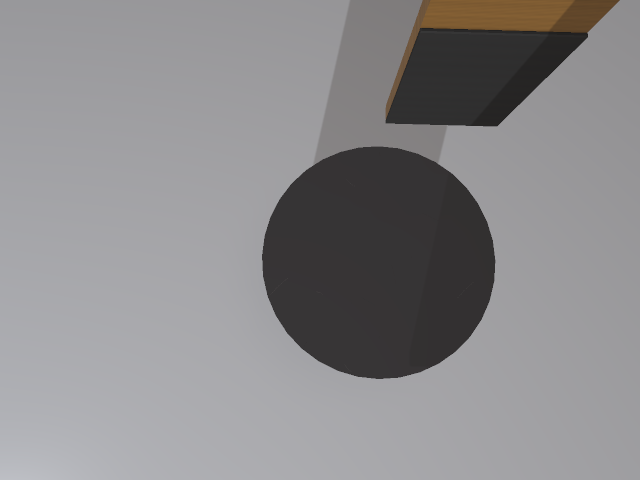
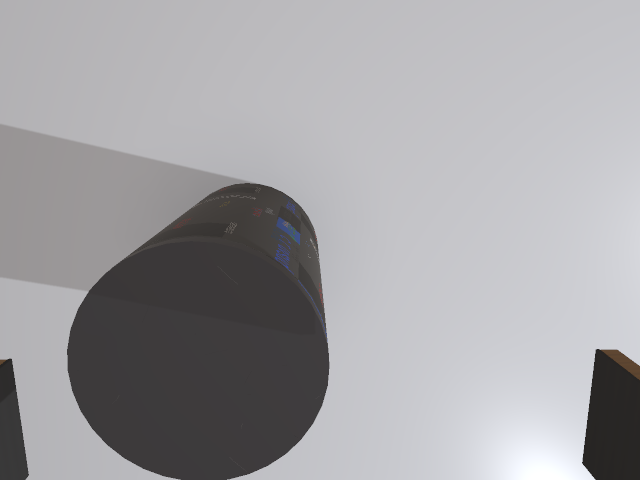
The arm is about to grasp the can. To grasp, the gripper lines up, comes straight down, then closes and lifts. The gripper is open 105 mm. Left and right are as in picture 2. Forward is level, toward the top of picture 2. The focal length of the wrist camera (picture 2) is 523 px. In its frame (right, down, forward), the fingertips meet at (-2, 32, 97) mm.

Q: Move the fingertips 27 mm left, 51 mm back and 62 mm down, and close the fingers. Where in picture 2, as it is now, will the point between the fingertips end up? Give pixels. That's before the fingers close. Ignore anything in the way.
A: (223, 451)

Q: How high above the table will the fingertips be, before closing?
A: 95 mm

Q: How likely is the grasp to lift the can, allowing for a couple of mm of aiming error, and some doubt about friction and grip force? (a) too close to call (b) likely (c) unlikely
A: c

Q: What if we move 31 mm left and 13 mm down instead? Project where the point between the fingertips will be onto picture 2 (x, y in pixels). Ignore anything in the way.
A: (159, 381)

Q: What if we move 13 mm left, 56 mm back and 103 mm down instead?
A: (274, 401)

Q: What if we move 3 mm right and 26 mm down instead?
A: (322, 352)

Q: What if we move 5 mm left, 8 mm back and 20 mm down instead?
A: (286, 395)

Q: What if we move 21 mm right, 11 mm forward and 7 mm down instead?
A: (415, 337)

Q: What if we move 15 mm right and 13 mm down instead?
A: (379, 379)

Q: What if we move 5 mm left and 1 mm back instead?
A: (280, 416)
